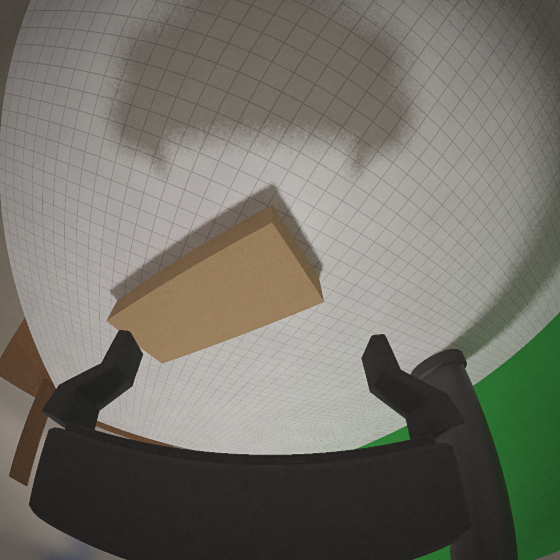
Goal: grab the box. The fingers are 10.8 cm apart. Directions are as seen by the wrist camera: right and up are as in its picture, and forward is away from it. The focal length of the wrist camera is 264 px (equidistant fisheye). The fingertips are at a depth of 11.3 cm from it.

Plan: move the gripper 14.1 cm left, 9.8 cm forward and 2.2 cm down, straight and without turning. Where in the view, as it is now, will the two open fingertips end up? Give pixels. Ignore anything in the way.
[75, 331] and [164, 341]

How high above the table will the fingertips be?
3.5 cm

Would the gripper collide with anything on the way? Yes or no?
No

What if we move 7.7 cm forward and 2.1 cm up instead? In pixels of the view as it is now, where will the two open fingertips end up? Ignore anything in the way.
[188, 292] and [333, 293]

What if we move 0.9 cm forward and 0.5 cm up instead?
[145, 330] and [360, 334]

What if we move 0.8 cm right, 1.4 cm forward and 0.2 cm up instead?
[163, 335] and [372, 337]

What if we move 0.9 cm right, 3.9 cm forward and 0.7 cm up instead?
[181, 319] and [360, 320]

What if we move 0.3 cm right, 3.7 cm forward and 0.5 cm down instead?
[172, 338] and [351, 340]

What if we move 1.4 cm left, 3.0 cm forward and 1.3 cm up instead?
[141, 309] and [325, 312]

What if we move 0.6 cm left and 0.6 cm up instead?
[127, 331] and [354, 336]

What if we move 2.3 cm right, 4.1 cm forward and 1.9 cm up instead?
[204, 298] and [380, 299]
